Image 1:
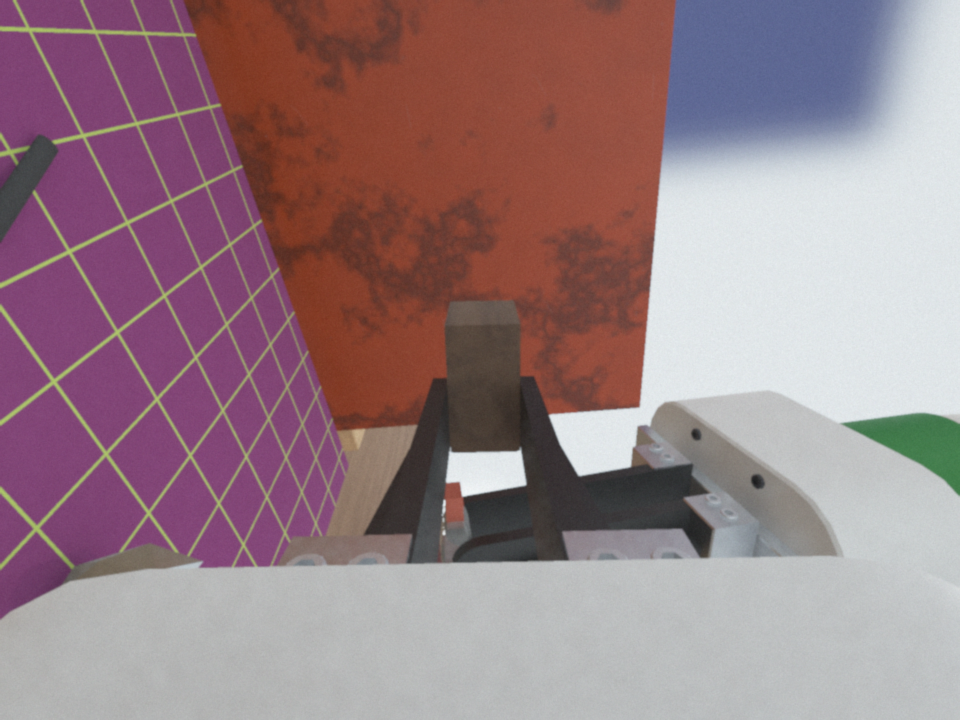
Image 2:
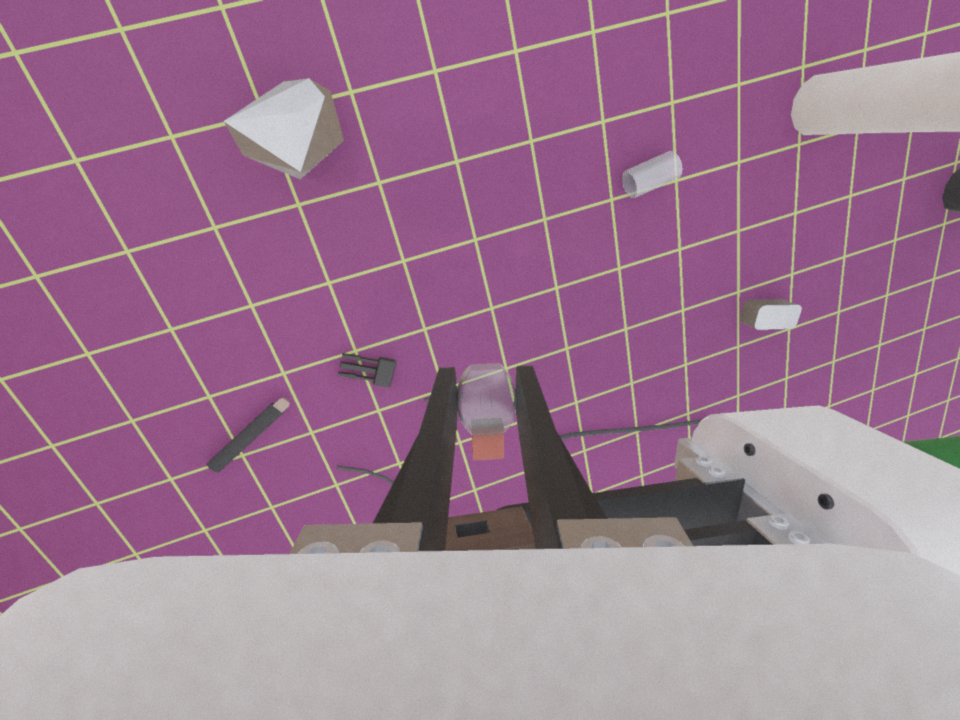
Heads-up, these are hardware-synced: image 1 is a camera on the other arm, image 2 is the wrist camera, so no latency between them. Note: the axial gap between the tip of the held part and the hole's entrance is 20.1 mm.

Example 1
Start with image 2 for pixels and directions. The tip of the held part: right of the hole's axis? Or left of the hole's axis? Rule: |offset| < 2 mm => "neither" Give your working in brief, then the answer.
Leading end at (487, 455), hole at (472, 528)
Gap along the axis ≈ 20.1 mm
Pushed straight in, it lands at (489, 507)
Its miss has a component of 17.5 px right
Scale that way ≈ 3.07 px/mm
Offset = 17.5 / 3.07 = 5.7 mm
So: right

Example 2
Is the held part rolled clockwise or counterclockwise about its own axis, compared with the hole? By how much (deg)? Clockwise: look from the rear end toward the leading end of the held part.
clockwise, 7 degrees

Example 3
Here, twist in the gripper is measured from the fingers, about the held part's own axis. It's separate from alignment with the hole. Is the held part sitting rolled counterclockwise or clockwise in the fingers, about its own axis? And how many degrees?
counterclockwise, 4 degrees

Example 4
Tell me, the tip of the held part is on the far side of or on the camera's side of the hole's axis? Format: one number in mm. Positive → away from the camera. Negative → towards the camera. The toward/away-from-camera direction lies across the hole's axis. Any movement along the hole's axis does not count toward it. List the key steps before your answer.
Image 2: leading end at (487, 455), hole at (472, 528)
Image 1: leading end at (453, 490), hole at (479, 424)
Let g be the gap along the axis, d the offset away from image 2's camera, and s the offset to the right in image 2
s ≈ 5.7 mm
In image 2 it looks 22.2 mm out along the axis: 0.79 g + 0.62 d - 0.01 s = 22.2
In image 1 it looks -9.3 mm across the axis (right is positive): -0.99 d + 0.17 s = -9.3
Solving: g = 20.0 mm, d = 10.4 mm
So: 10.4
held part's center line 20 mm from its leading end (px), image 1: (455, 539)
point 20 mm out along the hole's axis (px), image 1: (480, 476)
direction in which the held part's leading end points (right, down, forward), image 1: [-0.02, -0.94, -0.34]
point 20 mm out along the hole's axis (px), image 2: (470, 473)
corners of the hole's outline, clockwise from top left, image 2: (454, 525), (486, 520), (490, 532), (457, 537)
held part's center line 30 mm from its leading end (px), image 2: (485, 367)
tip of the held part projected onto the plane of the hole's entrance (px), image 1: (450, 436)

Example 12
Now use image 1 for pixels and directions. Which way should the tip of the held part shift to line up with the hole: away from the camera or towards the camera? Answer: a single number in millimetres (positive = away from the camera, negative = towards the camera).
7.1

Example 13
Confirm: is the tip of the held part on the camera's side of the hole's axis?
yes

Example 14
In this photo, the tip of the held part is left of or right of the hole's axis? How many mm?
left, 9.5 mm

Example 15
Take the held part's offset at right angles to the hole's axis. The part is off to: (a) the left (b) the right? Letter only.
a
